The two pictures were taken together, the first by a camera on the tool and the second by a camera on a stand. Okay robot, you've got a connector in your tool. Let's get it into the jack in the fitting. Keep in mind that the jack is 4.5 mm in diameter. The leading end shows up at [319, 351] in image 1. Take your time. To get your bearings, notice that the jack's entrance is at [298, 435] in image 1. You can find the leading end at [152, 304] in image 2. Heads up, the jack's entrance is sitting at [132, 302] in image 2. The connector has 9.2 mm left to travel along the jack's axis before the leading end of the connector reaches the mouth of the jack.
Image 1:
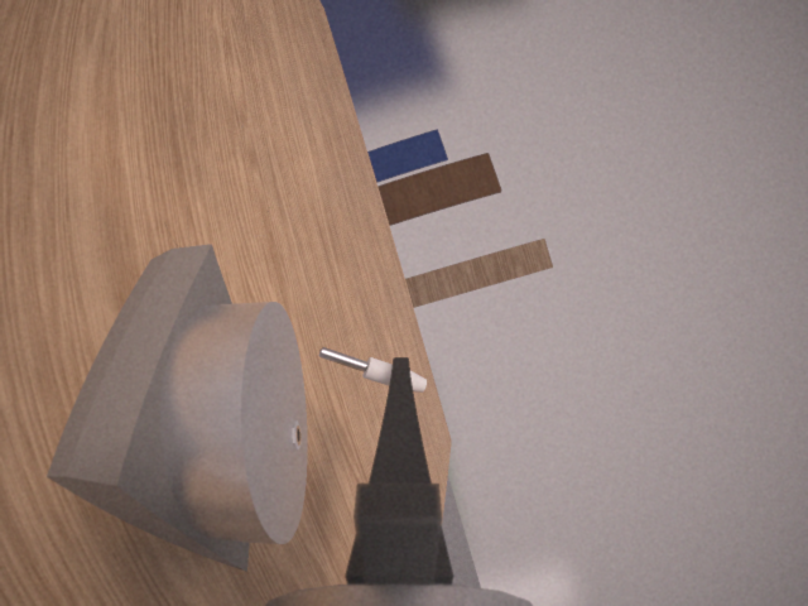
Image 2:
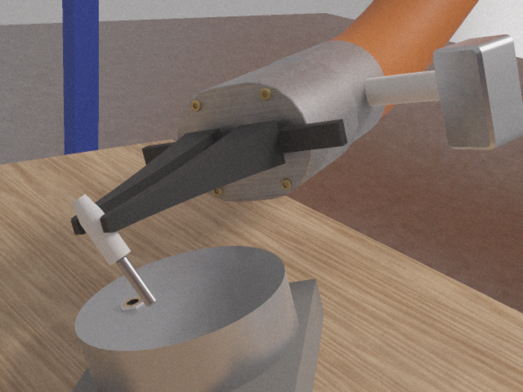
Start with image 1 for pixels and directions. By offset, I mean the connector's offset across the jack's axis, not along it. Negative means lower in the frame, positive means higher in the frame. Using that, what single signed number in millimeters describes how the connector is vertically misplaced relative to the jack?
+30 mm
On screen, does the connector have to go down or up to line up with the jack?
Down
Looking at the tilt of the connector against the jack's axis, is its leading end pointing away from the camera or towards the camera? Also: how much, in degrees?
Towards, 15°
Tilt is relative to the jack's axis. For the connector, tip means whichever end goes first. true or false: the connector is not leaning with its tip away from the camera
true
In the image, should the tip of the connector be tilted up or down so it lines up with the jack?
down
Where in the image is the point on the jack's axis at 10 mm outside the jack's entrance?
[326, 435]
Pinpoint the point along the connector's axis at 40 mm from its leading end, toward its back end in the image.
[421, 385]
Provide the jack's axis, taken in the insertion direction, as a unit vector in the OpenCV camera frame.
[-1.00, 0.05, -0.05]
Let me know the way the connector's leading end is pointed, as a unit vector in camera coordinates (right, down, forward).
[-0.92, -0.34, -0.21]
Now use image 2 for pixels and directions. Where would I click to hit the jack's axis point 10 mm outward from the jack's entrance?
[124, 277]
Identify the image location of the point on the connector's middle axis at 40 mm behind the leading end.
[80, 201]
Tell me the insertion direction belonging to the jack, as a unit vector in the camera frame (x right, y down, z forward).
[0.23, 0.92, 0.31]
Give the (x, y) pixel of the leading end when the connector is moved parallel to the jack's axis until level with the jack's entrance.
[160, 329]
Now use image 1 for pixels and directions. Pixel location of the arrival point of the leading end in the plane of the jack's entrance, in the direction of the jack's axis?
[294, 352]
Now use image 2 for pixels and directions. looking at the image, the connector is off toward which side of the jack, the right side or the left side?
the right side
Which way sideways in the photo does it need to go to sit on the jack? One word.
left
